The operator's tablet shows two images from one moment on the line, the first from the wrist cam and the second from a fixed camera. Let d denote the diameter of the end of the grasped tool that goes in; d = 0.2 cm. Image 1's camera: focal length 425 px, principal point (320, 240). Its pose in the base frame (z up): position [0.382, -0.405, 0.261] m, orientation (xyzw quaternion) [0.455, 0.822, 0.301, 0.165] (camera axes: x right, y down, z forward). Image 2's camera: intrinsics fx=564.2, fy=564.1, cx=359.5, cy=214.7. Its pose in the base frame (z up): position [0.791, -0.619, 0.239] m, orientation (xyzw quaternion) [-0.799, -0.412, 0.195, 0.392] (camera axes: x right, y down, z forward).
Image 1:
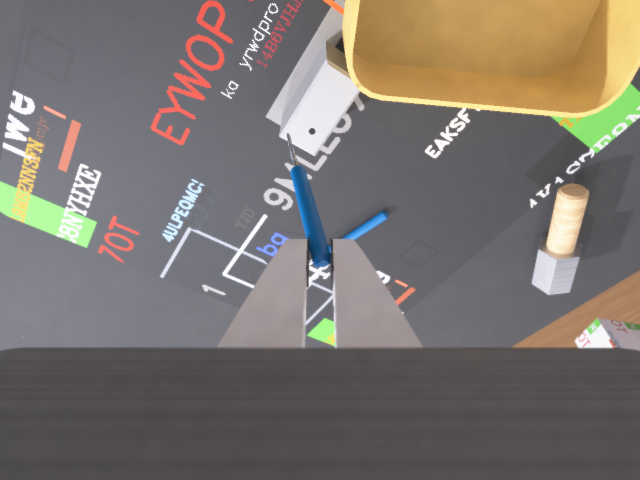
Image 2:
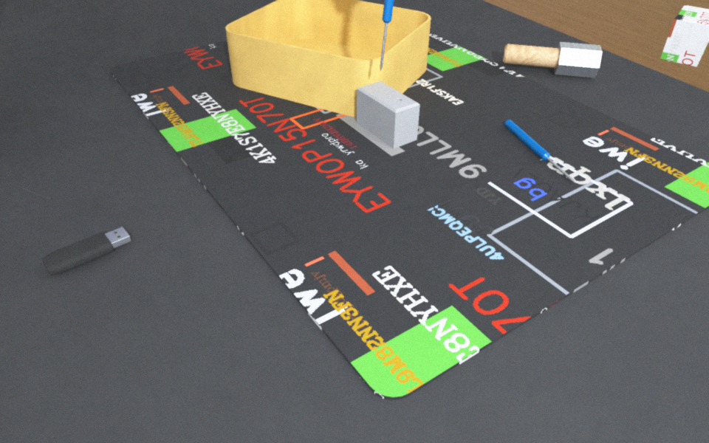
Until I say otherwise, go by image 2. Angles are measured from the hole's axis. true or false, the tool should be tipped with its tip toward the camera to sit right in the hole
false
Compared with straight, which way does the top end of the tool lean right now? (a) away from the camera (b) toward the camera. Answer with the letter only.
a
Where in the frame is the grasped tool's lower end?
(380, 71)
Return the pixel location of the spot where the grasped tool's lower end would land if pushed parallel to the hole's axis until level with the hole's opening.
(379, 103)
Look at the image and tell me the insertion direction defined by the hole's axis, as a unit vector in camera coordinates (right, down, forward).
[-0.01, 0.79, 0.62]
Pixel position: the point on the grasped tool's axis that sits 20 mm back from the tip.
(383, 44)
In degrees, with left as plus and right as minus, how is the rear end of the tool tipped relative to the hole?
-4.6°
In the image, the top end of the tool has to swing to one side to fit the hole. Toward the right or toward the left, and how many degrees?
Toward the left, 4.6°
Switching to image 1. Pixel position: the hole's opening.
(312, 131)
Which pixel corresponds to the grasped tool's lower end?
(287, 132)
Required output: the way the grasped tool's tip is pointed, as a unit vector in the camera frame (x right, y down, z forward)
[-0.18, -0.65, 0.74]
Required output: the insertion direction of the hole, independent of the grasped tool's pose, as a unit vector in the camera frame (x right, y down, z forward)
[0.00, -0.64, 0.77]
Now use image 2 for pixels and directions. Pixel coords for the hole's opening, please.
(399, 99)
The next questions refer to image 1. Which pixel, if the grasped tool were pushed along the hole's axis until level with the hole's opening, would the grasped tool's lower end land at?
(290, 110)
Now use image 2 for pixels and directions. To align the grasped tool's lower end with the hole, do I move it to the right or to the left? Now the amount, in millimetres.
right, 15.5 mm
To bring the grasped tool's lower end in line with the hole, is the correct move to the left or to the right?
right
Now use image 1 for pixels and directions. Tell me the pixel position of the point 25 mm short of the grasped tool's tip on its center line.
(294, 157)
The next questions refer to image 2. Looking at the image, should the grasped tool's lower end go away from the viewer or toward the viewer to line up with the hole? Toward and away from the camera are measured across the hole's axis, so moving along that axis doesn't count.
away
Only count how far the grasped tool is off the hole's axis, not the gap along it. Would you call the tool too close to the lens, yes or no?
Yes
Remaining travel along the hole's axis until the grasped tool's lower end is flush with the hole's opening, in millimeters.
27.0 mm
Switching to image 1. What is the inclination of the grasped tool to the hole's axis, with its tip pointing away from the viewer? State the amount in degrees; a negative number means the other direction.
-0.4
